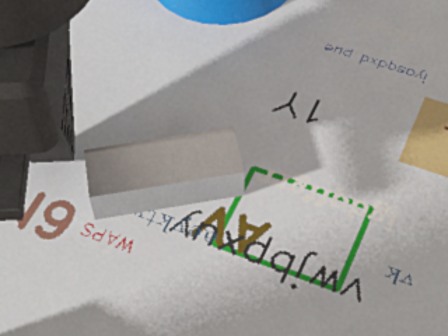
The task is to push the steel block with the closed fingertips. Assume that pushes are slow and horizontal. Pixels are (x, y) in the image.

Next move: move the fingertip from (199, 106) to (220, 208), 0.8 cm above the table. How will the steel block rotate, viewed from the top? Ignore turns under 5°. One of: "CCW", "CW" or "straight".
CW
